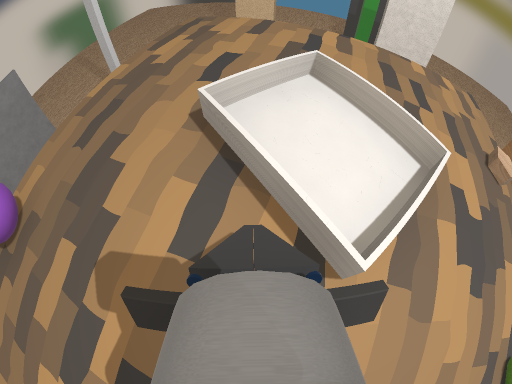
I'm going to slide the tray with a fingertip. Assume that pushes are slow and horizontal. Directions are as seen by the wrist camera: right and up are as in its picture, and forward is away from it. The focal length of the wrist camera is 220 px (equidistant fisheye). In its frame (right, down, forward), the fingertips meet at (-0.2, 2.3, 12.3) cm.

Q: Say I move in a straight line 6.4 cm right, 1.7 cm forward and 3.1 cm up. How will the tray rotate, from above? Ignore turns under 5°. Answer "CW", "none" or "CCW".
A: CCW

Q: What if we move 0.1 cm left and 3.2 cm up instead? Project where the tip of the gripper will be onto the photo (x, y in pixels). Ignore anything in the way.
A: (251, 175)
